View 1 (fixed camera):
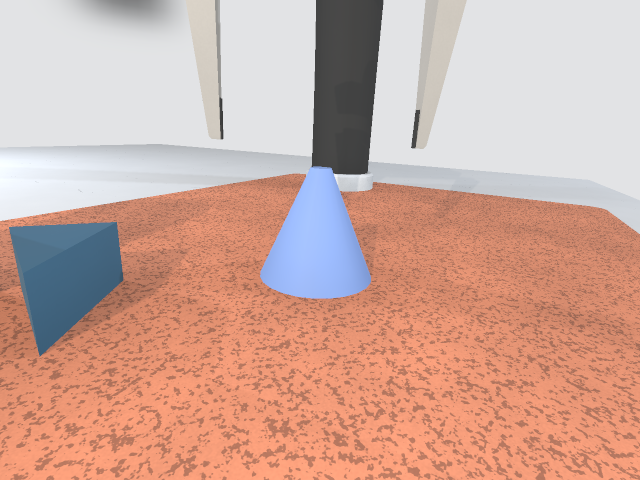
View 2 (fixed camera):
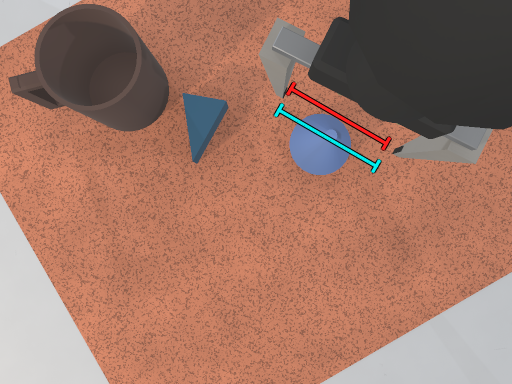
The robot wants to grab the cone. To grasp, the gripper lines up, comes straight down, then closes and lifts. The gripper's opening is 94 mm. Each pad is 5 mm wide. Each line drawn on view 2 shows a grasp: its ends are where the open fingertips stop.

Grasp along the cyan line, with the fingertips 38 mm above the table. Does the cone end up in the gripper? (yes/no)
yes
